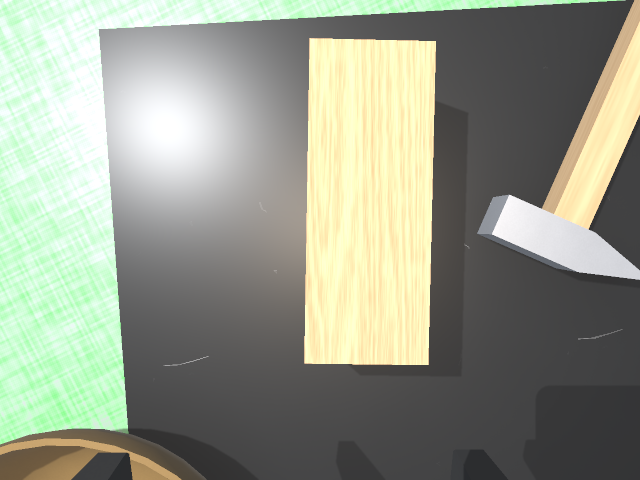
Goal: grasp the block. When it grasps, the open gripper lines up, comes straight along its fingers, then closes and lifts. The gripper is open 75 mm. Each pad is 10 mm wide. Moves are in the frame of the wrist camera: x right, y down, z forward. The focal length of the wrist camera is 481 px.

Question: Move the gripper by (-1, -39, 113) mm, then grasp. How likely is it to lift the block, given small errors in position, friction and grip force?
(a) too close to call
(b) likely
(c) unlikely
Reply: c

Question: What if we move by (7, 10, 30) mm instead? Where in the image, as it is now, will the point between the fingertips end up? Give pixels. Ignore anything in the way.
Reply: (320, 451)

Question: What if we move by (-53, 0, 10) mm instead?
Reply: (86, 447)

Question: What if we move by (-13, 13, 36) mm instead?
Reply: (258, 454)
